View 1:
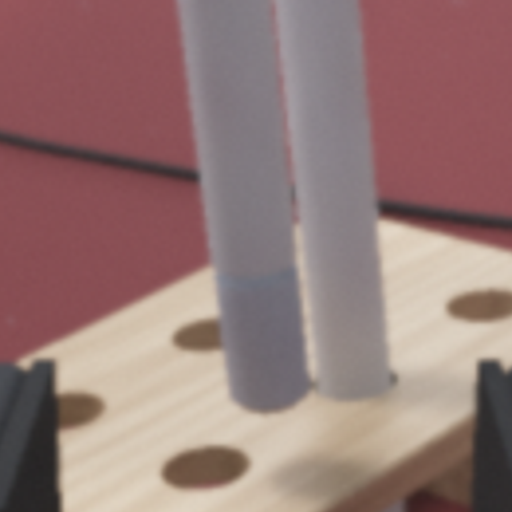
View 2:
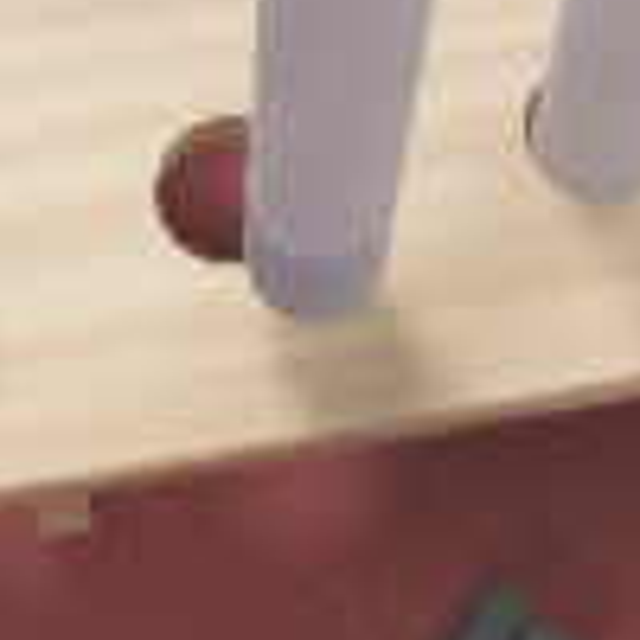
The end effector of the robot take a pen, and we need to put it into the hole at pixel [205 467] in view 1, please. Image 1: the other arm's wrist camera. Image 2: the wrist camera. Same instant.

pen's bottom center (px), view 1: (271, 401)
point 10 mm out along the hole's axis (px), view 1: (191, 369)
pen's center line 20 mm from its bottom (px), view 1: (246, 183)
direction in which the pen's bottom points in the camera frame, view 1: [0.10, 0.88, 0.46]
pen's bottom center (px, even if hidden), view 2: (314, 259)
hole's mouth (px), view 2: (232, 190)
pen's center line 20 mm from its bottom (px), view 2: (328, 139)
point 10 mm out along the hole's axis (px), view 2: (230, 136)
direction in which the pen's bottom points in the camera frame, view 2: [-0.04, 0.34, 0.94]
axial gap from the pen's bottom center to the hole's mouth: 7.2 mm
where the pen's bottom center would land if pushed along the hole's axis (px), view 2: (312, 294)
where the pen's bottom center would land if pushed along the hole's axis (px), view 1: (280, 472)
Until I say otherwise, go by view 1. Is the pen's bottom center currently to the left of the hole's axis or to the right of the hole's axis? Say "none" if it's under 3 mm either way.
right
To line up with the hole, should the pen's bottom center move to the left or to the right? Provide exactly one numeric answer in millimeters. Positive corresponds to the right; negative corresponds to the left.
-6.6
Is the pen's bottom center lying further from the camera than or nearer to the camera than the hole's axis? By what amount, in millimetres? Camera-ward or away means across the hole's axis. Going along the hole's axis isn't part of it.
2.7 mm nearer
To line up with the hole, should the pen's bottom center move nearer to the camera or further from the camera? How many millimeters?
2.7 mm further
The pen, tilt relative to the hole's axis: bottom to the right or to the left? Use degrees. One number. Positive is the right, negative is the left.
0
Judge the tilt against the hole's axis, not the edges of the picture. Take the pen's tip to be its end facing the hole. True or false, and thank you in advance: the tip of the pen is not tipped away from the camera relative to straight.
True
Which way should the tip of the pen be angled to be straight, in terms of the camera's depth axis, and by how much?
Away from the camera, 2°
